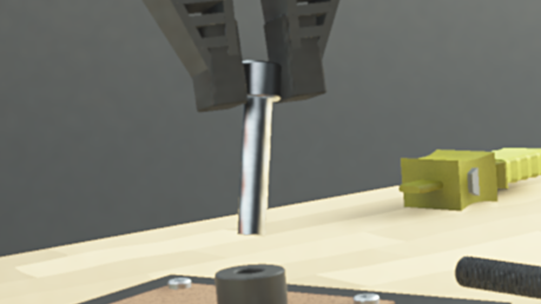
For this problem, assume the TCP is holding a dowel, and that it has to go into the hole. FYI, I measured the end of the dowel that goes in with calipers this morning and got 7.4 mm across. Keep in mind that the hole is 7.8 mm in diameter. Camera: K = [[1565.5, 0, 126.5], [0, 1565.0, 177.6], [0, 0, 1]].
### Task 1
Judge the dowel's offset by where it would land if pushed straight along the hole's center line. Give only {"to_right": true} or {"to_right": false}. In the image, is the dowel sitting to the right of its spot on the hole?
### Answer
{"to_right": true}
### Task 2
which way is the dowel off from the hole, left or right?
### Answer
right
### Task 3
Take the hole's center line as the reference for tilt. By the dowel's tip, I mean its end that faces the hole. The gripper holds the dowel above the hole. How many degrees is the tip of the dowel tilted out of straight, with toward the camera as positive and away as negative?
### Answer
+13°
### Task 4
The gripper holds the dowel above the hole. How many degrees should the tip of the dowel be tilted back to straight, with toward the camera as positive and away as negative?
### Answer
-13°
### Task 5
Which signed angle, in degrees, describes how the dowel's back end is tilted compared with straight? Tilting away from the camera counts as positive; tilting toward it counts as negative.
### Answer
+13°
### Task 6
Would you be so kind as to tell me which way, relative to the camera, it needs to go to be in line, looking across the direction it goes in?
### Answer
Away from the camera
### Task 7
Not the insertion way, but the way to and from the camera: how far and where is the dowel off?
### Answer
5 mm too close to the camera
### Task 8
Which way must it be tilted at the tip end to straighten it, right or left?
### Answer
right
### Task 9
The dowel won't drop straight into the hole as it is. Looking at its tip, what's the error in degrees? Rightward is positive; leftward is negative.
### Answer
-8°
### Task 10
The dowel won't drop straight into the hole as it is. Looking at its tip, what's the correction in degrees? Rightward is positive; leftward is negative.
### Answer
+8°
